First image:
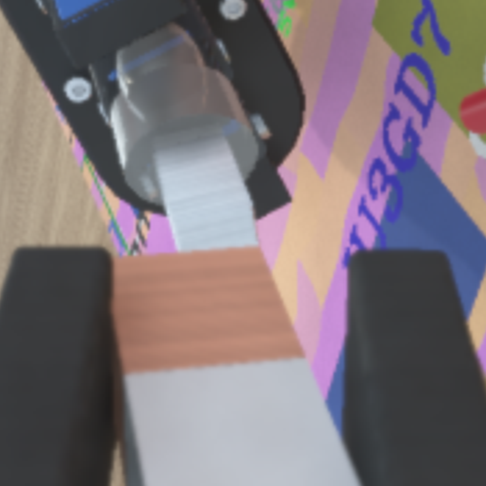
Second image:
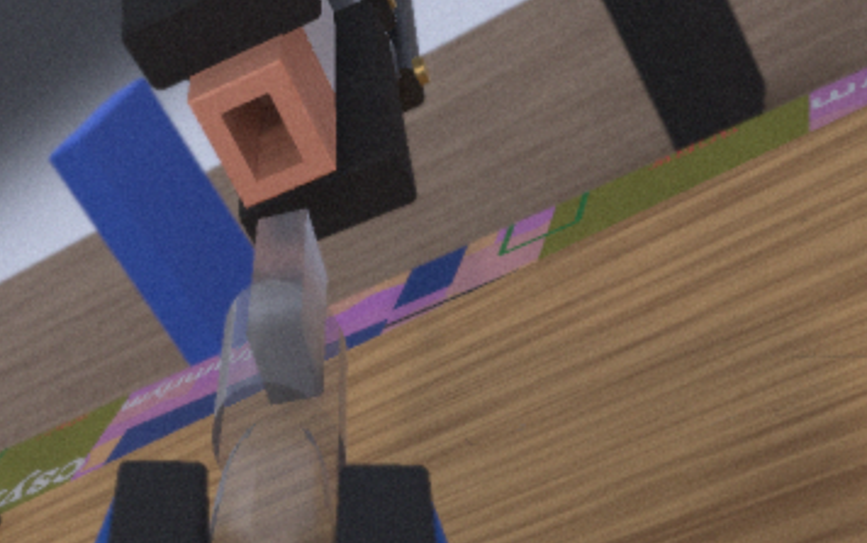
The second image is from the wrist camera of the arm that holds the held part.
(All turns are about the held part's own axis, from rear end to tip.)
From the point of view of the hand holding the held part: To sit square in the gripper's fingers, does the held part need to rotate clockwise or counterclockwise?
clockwise

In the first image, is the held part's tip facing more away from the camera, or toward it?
toward
